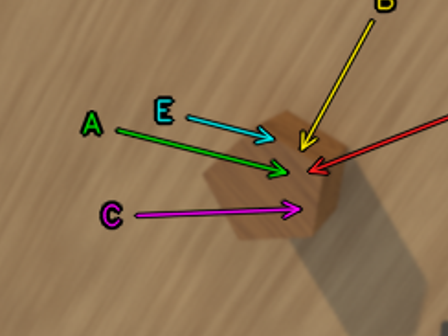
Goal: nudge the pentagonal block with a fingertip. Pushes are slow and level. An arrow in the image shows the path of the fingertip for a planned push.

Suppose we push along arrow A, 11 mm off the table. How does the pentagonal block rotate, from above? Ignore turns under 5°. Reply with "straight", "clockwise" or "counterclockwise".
straight

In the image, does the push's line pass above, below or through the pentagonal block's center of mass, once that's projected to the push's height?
Through it

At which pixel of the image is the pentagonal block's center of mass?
(282, 177)

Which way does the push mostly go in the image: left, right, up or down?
right
